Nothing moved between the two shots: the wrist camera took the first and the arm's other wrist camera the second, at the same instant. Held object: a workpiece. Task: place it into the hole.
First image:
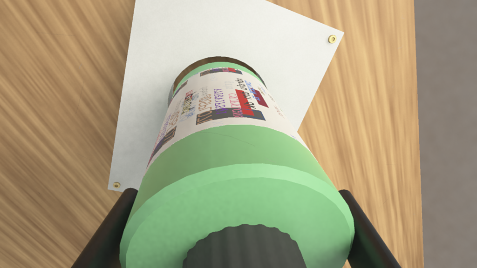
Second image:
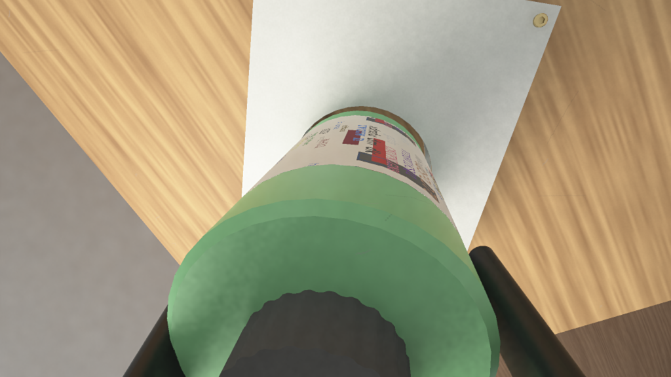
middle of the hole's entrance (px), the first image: (219, 109)
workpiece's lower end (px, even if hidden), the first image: (221, 111)
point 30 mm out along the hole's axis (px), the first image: (222, 128)
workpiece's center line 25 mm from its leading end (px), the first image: (223, 129)
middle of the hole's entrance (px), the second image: (360, 176)
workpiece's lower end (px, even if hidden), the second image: (357, 178)
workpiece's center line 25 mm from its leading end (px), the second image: (353, 198)
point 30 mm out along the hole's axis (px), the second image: (355, 204)
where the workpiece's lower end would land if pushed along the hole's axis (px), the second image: (358, 176)
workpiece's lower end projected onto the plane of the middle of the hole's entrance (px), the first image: (221, 109)

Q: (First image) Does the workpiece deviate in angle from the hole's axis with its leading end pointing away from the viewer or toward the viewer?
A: toward

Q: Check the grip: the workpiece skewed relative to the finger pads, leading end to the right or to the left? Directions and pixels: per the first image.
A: left

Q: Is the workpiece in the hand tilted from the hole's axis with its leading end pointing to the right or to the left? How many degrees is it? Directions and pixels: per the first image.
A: right, 1°
